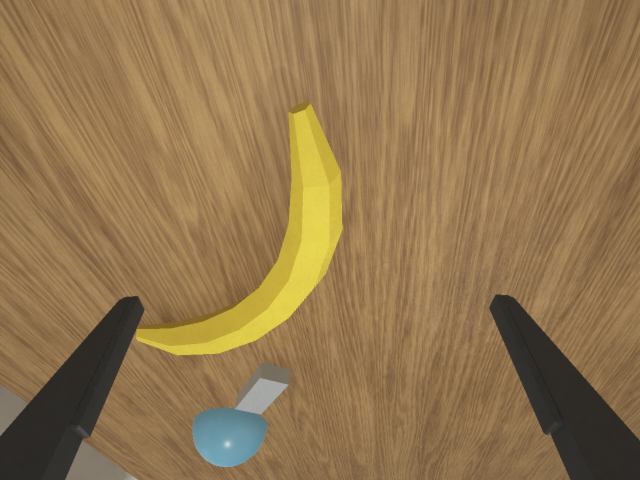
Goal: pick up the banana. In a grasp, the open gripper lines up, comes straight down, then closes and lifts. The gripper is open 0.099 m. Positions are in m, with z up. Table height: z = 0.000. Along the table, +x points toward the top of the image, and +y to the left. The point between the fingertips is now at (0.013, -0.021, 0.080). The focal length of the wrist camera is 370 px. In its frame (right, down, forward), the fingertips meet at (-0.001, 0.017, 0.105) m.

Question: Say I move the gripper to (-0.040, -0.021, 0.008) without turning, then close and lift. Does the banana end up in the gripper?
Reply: Yes
